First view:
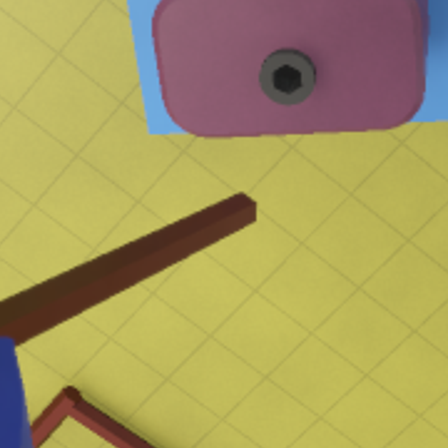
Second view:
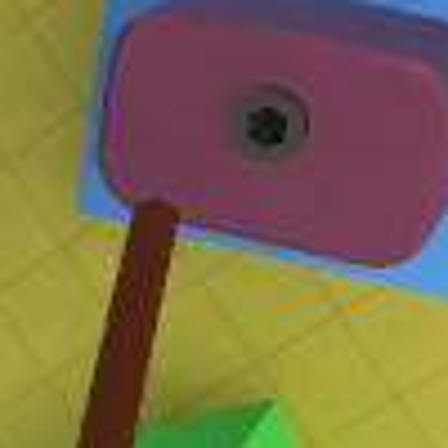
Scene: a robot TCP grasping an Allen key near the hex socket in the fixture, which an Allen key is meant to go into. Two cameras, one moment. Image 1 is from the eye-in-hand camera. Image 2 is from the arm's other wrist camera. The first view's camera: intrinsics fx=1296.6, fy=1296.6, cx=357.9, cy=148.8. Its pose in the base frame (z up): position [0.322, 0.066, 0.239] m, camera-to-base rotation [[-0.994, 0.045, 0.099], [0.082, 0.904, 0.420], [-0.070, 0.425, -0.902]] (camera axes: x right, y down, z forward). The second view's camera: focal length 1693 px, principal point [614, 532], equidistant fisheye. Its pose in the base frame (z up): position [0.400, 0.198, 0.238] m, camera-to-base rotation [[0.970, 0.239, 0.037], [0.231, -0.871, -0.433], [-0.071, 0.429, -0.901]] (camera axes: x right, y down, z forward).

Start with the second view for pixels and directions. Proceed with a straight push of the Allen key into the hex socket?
No. Tilt the Allen key's rear end 8° to the left and 19° toward the top of the picture, pivoting on its tip. Turn it 4° anticlockwise, as seen from its rear end. Shift the Allen key 1 mm to the left and 1 mm toward the bottom of the picture. Then push it straight in.

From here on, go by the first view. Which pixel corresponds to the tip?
[242, 209]

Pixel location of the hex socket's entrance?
[287, 79]

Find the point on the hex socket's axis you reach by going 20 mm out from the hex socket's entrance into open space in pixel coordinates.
[271, 129]

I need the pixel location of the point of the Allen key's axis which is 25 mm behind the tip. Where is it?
[158, 250]

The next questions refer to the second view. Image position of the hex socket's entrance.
[267, 127]

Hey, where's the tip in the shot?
[156, 217]

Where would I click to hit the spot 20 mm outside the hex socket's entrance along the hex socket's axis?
[220, 164]

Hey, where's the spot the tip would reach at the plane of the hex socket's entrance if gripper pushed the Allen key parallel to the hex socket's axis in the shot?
[273, 122]

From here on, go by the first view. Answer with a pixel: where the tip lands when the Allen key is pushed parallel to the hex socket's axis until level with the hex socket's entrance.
[283, 83]

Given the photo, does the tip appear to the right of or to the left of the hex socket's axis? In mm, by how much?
0 mm
